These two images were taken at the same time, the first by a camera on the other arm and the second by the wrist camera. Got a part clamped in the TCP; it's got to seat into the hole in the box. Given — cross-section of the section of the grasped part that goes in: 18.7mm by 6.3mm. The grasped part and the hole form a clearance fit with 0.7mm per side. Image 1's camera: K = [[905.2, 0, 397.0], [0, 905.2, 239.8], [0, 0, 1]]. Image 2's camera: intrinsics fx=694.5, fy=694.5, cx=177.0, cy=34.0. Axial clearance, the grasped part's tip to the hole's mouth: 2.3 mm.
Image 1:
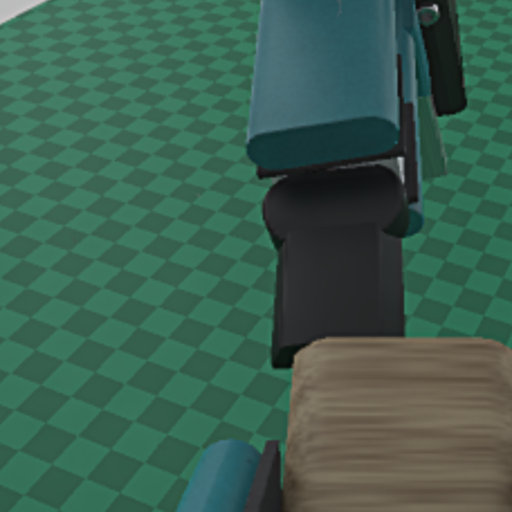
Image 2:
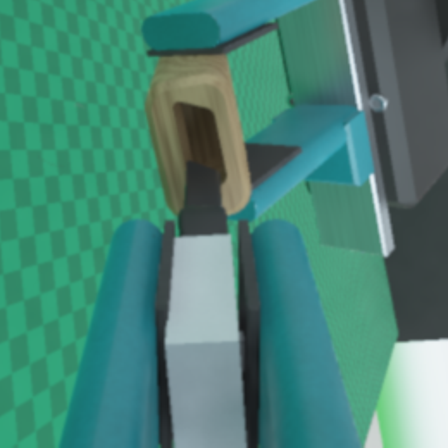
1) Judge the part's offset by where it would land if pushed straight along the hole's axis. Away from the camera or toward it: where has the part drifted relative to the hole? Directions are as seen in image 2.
Away from it
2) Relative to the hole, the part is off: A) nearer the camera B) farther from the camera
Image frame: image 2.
B
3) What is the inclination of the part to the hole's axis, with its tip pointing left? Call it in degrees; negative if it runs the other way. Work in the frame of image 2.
0
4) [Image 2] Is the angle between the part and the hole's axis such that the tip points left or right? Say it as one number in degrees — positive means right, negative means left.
0
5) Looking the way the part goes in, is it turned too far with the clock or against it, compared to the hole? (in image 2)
With it
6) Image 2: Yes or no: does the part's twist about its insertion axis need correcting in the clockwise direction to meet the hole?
No
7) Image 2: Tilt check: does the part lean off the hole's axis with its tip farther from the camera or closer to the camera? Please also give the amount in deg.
closer, 2°
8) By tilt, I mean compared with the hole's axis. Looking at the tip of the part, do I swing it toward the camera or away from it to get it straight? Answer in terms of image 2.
Away
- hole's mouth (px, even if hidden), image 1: (410, 363)
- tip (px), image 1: (333, 353)
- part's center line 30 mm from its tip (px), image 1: (337, 183)
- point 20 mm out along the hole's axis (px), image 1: (410, 241)
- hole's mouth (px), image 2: (201, 148)
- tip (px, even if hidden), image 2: (206, 203)
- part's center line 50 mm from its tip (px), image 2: (207, 392)
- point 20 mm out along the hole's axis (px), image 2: (200, 190)
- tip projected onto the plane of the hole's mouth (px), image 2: (206, 198)
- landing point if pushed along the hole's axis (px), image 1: (333, 367)
